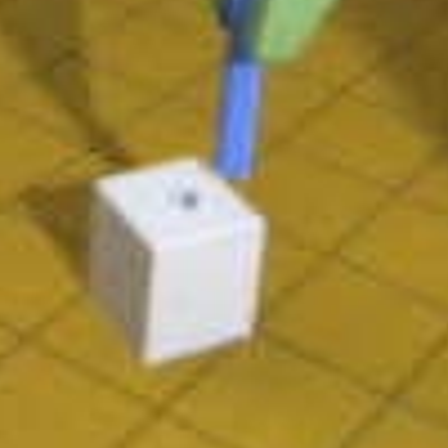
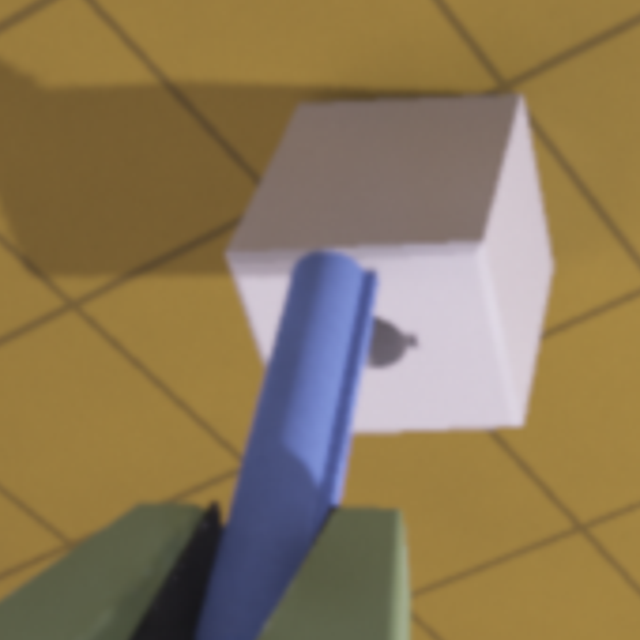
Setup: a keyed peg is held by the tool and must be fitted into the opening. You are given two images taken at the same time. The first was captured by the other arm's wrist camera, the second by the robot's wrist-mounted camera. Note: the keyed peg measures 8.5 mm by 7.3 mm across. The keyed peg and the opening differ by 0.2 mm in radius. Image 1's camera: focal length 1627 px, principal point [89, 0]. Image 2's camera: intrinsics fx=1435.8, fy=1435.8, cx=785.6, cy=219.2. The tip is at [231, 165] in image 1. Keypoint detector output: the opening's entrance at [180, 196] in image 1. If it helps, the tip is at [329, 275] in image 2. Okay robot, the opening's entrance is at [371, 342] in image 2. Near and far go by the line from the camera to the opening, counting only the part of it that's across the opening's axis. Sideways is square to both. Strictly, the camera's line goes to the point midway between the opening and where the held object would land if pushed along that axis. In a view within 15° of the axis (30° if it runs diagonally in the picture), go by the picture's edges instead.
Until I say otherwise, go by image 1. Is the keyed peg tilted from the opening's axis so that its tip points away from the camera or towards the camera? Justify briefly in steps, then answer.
Tip at [231, 165]
30 mm back along its center line: [243, 50]
If it were straight, that would be at [245, 43]
The difference has a component of 6.8 px towards the camera
At about 2.33 px/mm, that's 6.8 / 2.33 = 2.9 mm
Its tail end leans asin(2.9 / 30) = 6° that way, so its tip points away from the camera
Answer: away
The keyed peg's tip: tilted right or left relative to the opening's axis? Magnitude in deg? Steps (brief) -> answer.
Tip at [231, 165]
30 mm back along its center line: [243, 50]
If it were straight, that would be at [245, 43]
The difference has a component of 1.7 px left
At about 4.9 px/mm, that's 1.7 / 4.9 = 0.3 mm
Its tail end leans asin(0.3 / 30) = 1° that way, so its tip points right
Answer: 1° right
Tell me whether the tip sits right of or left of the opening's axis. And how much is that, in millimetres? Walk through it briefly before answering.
Tip at [231, 165], opening at [180, 196]
Gap along the axis ≈ 4.1 mm
Pushed straight in, it lands at [229, 182]
Its miss has a component of 47.3 px right
Scale that way ≈ 4.7 px/mm
Offset = 47.3 / 4.7 = 10.1 mm
Answer: 10.1 mm right
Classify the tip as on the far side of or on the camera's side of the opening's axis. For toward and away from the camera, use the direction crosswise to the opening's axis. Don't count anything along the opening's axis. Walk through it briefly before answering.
Image 1: tip at [231, 165], opening at [180, 196]
Image 2: tip at [329, 275], opening at [371, 342]
Let g be the gap along the axis, d the offset away from image 1's camera, and s the offset to the right in image 1
s ≈ 10.1 mm
In image 1 it looks 7.5 mm out along the axis: 0.83 g + 0.56 d - 0.01 s = 7.5
In image 2 it looks -5.9 mm across the axis (right is positive): -0.99 d + 0.15 s = -5.9
Solving: g = 4.1 mm, d = 7.5 mm
Answer: far side
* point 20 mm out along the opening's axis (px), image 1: [188, 115]
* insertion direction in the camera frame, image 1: [-0.05, 0.89, 0.46]
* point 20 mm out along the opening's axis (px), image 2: [326, 478]
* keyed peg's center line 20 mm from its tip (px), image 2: [295, 424]
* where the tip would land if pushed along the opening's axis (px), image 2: [339, 250]
